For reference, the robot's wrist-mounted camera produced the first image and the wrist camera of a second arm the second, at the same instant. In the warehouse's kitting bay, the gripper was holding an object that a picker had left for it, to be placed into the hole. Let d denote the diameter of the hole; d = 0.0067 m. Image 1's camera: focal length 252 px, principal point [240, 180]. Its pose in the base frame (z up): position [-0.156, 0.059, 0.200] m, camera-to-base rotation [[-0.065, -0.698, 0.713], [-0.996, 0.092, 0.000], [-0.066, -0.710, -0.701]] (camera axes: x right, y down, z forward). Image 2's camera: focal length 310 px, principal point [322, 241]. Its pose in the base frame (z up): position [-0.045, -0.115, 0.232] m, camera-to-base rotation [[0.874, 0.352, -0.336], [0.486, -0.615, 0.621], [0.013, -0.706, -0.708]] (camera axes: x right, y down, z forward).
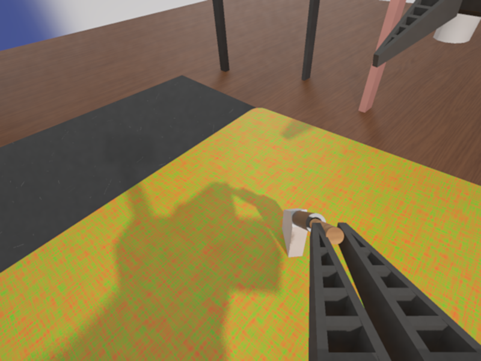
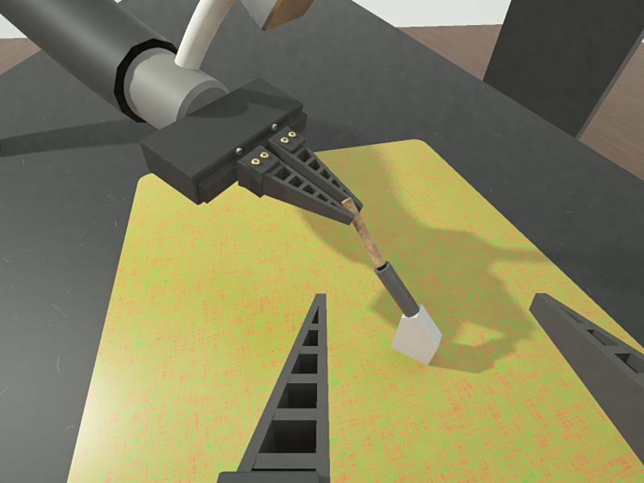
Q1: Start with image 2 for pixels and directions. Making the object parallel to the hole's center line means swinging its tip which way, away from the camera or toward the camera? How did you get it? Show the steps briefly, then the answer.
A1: If it were straight, the object would be seen about 62° from end-on
It's seen about 67° from end-on
Its tail end leans 67 - 62 = 5° away from the camera, so its tip points toward the camera
Answer: away
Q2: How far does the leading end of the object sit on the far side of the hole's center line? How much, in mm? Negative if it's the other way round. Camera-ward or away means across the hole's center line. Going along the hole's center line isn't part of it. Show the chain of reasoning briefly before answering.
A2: Image 2: tip at [380, 264], hole at [381, 266]
Image 1: tip at [315, 224], hole at [315, 223]
Let g be the gap along the axis, d the offset away from image 2's camera, and s the offset to the right in image 2
s ≈ 0.2 mm
In image 2 it looks 1.8 mm out along the axis: 0.88 g + 0.48 d = 1.8
In image 1 it looks 0.6 mm across the axis (down is positive): 0.9 d - 0.43 s = 0.6
Solving: g = 1.6 mm, d = 0.8 mm
Answer: 0.8
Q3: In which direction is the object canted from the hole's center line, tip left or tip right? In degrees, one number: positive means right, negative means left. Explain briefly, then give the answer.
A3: Tip at [380, 264]
30 mm back along its center line: [359, 224]
If it were straight, that would be at [356, 228]
The difference has a component of 4.8 px right
At about 1.63 px/mm, that's 4.8 / 1.63 = 2.9 mm
Its tail end leans asin(2.9 / 30) = 6° that way, so its tip points left
Answer: -6
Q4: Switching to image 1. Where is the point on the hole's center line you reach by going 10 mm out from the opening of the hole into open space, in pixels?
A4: [321, 225]
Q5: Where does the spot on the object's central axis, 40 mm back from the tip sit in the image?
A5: [330, 233]
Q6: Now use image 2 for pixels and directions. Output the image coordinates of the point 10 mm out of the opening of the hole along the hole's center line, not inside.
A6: [373, 255]
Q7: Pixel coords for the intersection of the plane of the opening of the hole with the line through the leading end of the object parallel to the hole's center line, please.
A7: [381, 266]
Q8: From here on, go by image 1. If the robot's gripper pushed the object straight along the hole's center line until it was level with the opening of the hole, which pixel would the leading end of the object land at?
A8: [314, 224]
